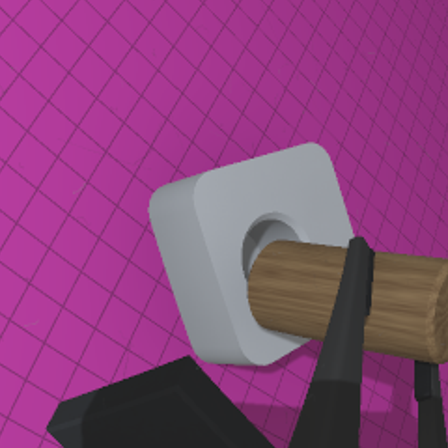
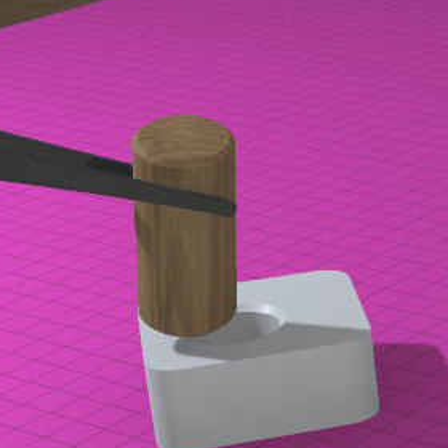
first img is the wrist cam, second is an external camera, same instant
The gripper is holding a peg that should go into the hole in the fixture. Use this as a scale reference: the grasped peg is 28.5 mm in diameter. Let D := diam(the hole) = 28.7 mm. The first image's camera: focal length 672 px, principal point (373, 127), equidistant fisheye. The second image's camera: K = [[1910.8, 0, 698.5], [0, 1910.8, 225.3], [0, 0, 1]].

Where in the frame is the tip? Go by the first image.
(274, 284)

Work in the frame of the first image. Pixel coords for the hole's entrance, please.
(279, 260)

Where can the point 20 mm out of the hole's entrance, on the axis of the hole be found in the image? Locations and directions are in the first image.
(323, 254)

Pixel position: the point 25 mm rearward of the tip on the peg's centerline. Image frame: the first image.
(341, 295)

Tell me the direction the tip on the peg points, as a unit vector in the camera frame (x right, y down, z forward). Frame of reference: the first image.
[-0.86, -0.01, 0.51]

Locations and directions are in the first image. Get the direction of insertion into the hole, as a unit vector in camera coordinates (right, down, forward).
[-0.76, 0.23, 0.60]

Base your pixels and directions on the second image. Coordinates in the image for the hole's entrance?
(231, 323)

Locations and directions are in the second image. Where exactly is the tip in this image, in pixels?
(187, 311)

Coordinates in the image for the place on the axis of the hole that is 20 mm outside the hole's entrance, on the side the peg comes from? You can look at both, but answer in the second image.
(223, 262)

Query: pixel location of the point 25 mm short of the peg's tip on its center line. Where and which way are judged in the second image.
(186, 242)

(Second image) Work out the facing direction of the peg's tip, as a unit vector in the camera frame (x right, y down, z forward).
[-0.12, 0.84, 0.53]

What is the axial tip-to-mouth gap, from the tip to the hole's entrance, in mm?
7.7 mm

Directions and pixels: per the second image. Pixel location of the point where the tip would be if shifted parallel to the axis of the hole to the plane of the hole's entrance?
(191, 335)

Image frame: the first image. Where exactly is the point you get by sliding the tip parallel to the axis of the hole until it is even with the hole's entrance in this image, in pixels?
(258, 285)

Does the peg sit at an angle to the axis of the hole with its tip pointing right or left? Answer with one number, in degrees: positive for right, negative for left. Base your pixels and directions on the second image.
-6

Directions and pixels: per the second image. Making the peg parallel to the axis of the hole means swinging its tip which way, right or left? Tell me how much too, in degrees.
right, 6 degrees

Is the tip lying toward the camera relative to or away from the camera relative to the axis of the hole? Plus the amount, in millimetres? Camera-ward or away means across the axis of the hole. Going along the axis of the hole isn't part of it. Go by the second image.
toward, 4.8 mm

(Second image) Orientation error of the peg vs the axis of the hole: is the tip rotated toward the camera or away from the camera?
away

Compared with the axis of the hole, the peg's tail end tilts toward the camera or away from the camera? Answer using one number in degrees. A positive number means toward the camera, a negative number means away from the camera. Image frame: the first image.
-9

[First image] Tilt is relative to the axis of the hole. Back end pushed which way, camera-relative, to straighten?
Toward the camera.
